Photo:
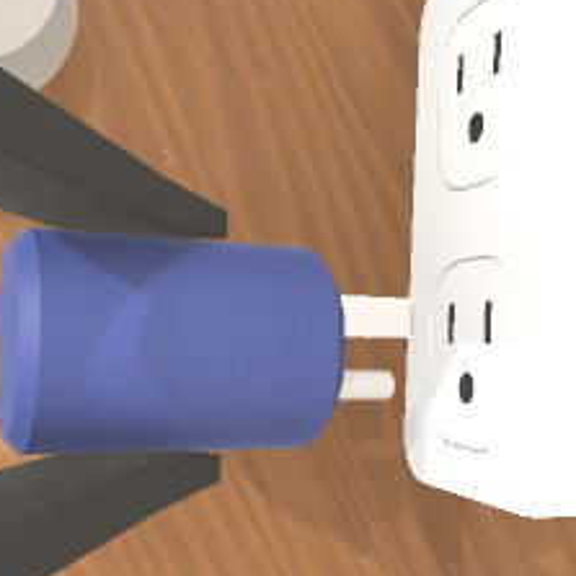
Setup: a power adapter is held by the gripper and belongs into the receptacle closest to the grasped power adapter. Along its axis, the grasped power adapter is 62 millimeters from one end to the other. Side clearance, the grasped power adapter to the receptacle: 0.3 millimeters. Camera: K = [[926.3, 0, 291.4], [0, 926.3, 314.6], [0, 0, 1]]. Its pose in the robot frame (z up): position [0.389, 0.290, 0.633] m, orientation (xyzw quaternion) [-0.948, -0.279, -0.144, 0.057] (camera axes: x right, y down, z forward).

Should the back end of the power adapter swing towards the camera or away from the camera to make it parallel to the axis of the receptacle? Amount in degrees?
6.4° away
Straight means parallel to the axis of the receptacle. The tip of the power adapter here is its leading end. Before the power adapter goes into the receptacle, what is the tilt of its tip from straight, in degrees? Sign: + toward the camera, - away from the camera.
-6.4°
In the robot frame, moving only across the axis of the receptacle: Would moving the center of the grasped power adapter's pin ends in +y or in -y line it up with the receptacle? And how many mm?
0.0 mm
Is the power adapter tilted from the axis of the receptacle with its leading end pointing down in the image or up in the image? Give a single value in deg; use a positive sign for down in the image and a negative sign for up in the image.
-1.2
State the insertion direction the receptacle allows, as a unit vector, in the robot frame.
[0.87, 0.50, 0.00]
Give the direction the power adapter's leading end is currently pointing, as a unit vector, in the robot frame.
[0.85, 0.51, -0.11]
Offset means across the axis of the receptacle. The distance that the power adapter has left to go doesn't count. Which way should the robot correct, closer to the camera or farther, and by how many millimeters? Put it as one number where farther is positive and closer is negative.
-2.6 mm
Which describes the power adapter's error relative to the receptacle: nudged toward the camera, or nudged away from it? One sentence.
It's nudged away from the camera.
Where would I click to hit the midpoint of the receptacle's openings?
(467, 353)
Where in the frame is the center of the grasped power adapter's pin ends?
(390, 349)
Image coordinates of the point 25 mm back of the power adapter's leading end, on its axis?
(250, 346)
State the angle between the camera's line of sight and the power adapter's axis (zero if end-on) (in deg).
59.9
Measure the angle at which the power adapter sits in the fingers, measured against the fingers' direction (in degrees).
41.7
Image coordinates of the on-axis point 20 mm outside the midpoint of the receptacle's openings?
(357, 347)
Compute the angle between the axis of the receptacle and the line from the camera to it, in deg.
61.6
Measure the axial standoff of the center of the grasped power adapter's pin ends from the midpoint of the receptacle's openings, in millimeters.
13.1
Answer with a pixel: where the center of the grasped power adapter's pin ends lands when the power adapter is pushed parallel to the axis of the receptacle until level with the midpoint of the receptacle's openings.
(460, 353)
